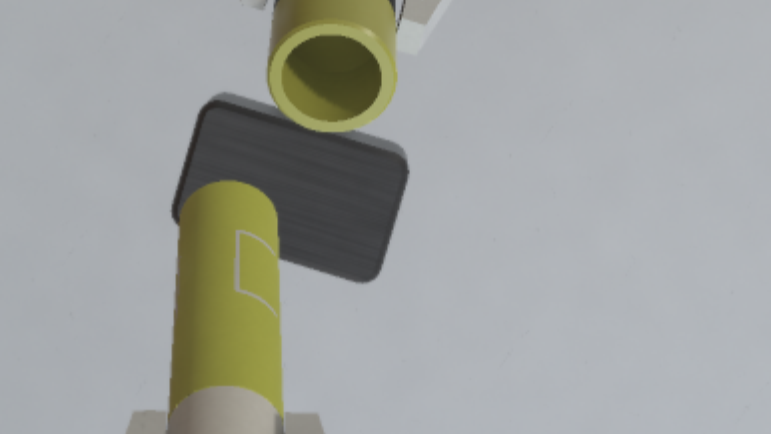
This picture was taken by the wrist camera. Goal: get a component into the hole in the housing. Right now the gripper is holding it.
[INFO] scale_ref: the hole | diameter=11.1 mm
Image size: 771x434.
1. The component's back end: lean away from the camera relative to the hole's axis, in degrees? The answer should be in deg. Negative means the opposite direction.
-0.5

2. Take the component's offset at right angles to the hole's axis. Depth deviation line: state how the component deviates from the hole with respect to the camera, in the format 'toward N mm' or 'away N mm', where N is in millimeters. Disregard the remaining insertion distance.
away 10.8 mm

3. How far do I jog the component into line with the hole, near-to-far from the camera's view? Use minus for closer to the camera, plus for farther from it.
-10.8 mm

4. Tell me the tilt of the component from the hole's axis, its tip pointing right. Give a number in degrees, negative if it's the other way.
-3.9
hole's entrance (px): (331, 78)
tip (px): (228, 220)
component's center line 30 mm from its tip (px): (225, 407)
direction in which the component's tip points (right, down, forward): [0.02, -0.44, 0.90]
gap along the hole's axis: 13.5 mm
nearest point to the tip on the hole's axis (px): (328, 143)
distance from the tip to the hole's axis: 14.5 mm
